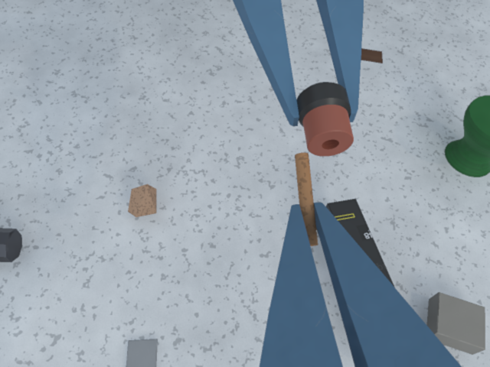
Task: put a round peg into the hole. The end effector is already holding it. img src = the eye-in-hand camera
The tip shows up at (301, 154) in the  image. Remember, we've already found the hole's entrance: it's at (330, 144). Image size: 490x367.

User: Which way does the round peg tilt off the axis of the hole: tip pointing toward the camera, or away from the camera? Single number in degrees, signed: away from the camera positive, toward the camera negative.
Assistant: -13
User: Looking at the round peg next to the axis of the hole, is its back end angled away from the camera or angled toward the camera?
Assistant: away
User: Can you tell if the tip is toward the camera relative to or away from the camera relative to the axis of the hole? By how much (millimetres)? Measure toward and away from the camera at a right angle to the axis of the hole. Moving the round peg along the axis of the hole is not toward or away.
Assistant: away, 0.5 mm
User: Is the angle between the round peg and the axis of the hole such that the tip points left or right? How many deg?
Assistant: right, 4°
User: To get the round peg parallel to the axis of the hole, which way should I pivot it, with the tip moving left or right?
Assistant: left
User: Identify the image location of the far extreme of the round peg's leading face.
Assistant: (302, 156)
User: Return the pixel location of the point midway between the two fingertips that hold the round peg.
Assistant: (306, 209)
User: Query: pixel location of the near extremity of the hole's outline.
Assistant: (329, 139)
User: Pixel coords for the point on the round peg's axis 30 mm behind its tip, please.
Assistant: (309, 231)
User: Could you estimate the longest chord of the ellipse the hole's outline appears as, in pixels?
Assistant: 18 px
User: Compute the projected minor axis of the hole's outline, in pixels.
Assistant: 9 px
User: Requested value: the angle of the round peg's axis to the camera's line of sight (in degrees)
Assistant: 72°
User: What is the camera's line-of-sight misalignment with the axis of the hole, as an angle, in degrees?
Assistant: 58°
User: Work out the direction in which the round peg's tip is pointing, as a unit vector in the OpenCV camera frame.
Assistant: [-0.06, -0.97, 0.25]
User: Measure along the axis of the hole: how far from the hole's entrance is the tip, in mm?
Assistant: 1.8 mm
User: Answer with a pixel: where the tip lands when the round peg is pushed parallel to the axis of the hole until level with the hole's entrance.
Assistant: (300, 150)
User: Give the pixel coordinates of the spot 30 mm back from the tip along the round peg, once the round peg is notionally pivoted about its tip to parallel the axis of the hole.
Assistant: (313, 226)
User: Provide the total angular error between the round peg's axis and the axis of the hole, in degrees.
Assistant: 14°
